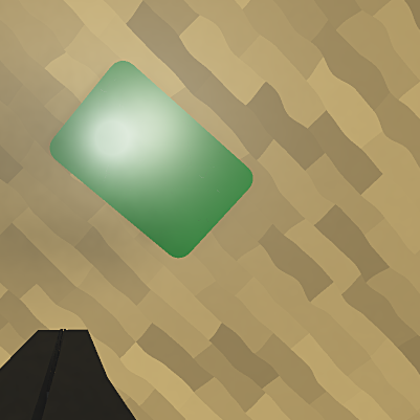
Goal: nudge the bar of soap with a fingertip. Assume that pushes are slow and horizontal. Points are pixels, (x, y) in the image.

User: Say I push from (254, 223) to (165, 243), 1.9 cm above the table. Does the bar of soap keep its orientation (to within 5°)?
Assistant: No.

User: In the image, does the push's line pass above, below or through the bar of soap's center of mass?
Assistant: Below it

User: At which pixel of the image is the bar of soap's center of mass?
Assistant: (149, 161)

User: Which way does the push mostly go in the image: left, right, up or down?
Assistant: left
